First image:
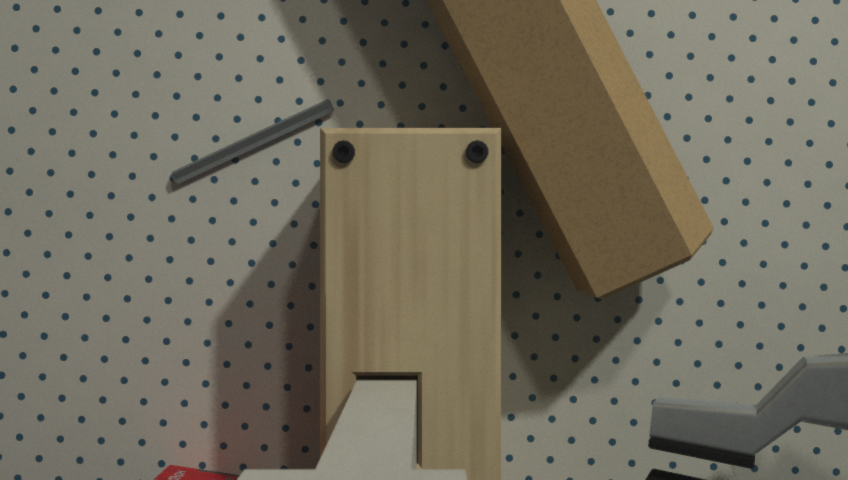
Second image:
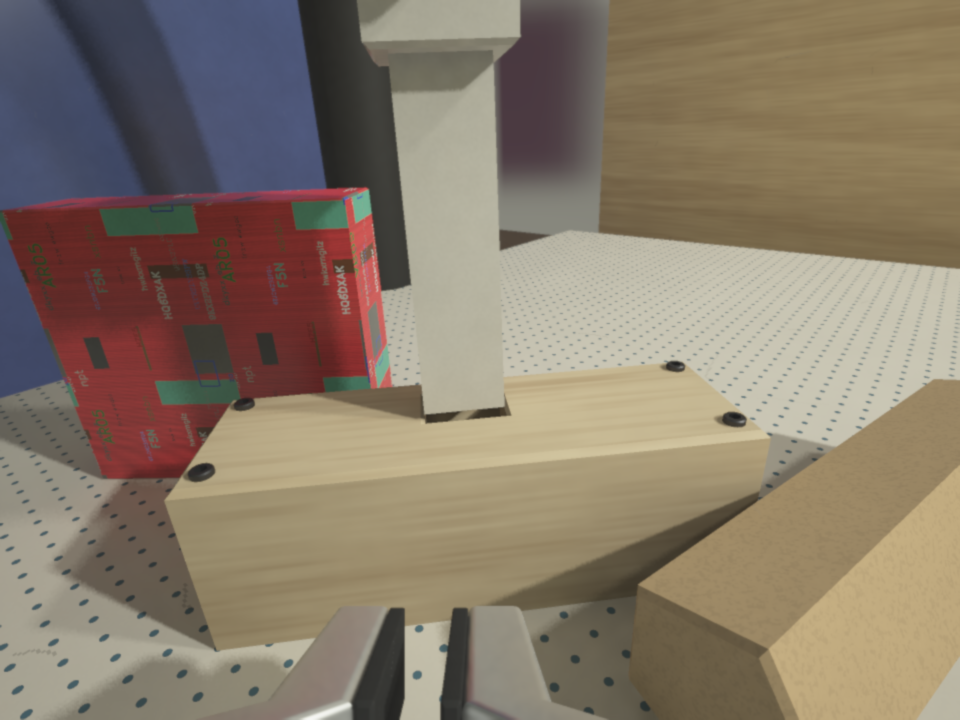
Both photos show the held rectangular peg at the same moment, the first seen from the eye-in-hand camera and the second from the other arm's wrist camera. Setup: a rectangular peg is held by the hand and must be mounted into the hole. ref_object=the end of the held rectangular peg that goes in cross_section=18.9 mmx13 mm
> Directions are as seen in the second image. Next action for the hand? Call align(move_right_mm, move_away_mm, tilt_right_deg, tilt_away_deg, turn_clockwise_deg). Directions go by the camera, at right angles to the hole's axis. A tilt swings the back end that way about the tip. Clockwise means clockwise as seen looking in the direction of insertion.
align(0.2, 0.1, 0, 0, 0)

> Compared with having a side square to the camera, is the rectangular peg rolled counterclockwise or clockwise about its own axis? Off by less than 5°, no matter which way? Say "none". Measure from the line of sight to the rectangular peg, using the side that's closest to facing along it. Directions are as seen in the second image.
none
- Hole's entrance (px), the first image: [386, 420]
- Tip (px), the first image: [386, 423]
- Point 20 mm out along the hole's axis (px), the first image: [381, 445]
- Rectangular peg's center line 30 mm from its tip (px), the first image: [378, 466]
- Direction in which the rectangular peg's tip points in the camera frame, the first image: [0.00, -0.01, 1.00]
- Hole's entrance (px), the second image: [463, 404]
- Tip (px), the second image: [462, 397]
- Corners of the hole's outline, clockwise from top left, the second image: [423, 395], [499, 388], [507, 414], [424, 421]
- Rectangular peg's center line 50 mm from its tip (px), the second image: [448, 184]
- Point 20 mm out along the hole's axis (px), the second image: [459, 328]
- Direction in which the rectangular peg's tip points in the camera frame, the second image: [0.04, 0.92, 0.40]
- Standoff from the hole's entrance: 1.9 mm
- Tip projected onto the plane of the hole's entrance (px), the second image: [463, 404]
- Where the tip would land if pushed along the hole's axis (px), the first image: [387, 421]
